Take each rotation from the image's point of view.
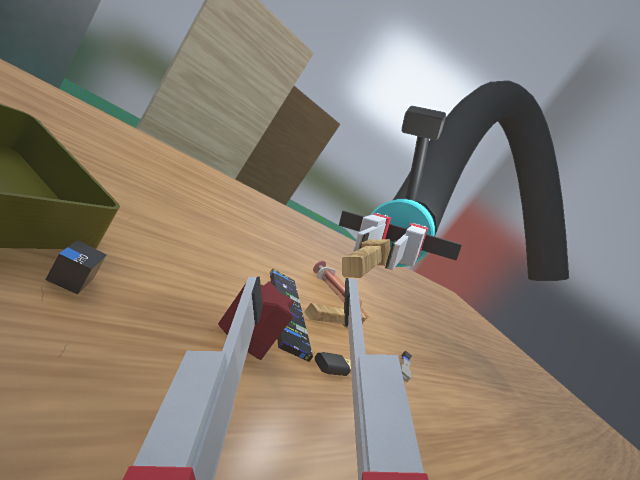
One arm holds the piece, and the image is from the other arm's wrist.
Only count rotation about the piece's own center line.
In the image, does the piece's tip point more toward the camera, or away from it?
Toward
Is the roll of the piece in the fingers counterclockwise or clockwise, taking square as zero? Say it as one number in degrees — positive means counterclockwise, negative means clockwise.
17
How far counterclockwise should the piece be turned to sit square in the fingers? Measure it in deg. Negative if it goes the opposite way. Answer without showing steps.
-17
